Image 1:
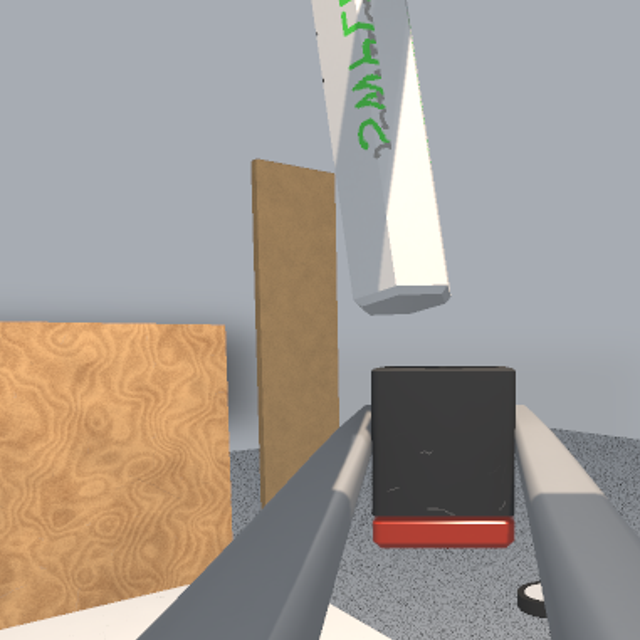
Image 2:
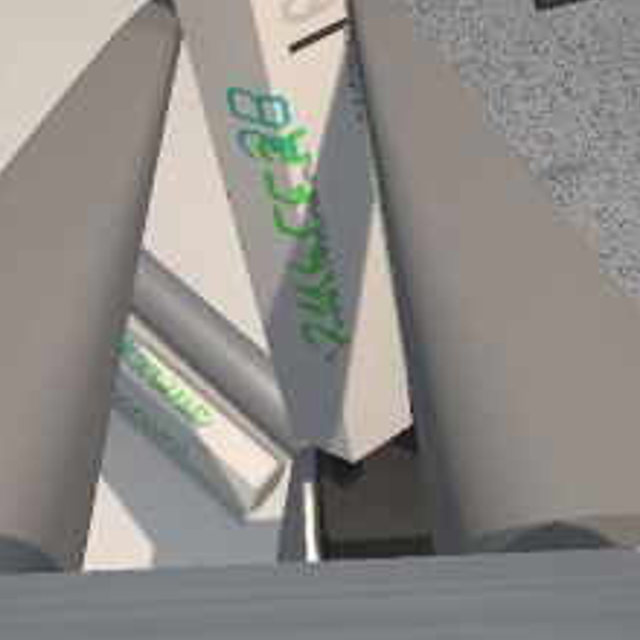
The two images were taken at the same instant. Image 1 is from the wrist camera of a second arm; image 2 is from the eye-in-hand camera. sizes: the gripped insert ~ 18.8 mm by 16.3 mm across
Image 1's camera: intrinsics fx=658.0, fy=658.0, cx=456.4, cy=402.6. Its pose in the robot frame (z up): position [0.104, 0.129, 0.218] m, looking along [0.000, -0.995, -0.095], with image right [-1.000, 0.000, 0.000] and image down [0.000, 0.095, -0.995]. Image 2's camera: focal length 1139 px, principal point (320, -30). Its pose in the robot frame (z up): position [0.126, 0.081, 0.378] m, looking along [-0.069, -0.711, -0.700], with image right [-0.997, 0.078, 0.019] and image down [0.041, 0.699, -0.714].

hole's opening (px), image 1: (444, 367)
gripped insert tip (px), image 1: (404, 305)
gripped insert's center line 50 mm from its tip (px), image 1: (365, 35)
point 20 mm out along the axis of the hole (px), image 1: (444, 252)
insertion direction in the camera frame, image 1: [0.00, 1.00, 0.08]
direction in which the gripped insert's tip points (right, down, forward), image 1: [0.15, 0.99, -0.07]
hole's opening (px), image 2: (397, 442)
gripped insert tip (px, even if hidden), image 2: (351, 404)
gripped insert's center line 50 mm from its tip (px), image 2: (296, 147)
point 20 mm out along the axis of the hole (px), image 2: (406, 375)
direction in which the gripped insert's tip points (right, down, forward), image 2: [0.14, 0.80, 0.58]
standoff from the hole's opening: 10.9 mm
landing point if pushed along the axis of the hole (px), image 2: (348, 439)
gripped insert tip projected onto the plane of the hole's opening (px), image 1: (405, 367)
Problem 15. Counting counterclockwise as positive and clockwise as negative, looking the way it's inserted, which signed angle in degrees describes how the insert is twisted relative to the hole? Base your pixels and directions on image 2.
-2.5°
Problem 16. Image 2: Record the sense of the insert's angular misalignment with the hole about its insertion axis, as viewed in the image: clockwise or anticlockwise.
clockwise
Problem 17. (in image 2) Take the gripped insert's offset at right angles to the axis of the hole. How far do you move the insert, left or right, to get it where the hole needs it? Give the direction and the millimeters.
7.0 mm right
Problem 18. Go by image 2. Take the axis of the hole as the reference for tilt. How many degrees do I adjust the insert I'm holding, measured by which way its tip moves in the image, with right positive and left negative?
-10.0°
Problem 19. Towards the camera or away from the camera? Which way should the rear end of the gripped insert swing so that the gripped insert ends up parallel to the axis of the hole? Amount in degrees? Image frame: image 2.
towards, 6.1°
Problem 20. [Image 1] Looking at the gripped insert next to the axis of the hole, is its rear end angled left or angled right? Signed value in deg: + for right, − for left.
-8.0
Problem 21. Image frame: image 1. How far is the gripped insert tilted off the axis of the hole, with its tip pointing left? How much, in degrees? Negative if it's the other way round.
-8.0
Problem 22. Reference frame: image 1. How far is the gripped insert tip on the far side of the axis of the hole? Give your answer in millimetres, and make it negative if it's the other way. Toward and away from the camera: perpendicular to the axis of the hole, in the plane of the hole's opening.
1.2
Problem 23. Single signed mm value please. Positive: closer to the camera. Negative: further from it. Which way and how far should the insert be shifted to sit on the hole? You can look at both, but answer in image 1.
1.2
